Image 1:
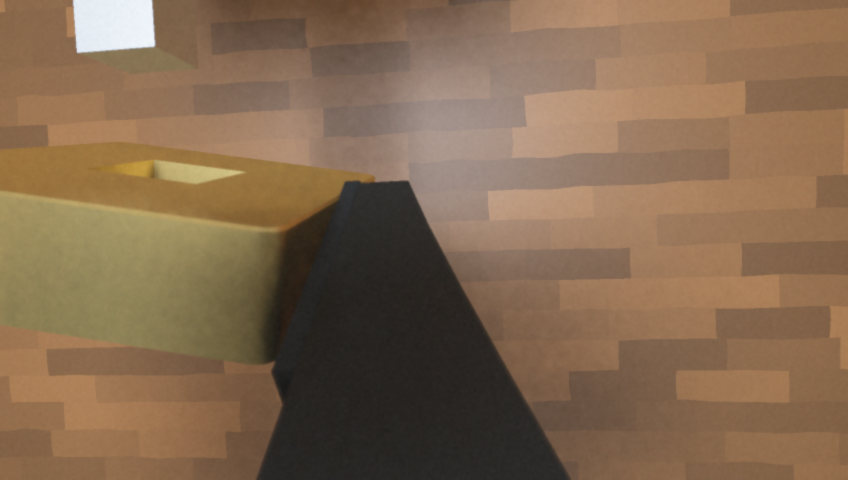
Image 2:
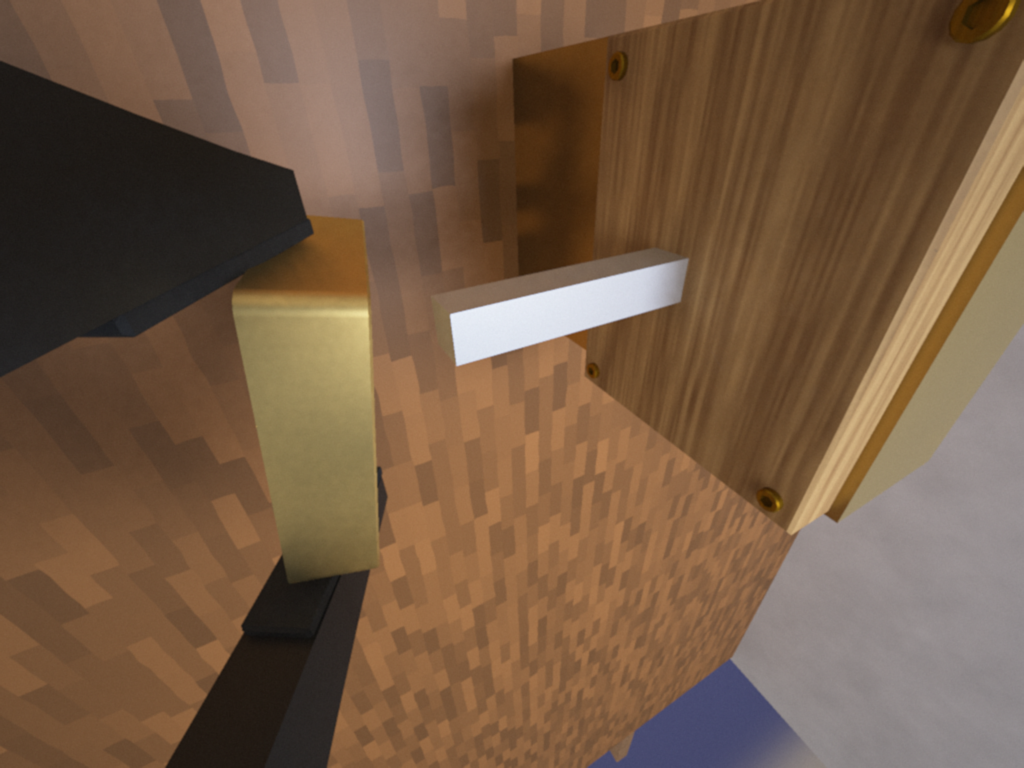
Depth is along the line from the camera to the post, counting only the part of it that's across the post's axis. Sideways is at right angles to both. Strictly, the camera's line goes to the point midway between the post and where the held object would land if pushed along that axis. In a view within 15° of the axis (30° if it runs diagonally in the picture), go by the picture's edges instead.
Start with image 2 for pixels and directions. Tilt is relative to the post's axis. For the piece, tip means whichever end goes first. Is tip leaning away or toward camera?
toward
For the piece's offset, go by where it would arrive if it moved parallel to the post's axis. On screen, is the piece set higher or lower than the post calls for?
lower
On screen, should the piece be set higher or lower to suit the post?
higher
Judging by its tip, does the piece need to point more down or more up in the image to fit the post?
up
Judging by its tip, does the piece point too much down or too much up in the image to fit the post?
down
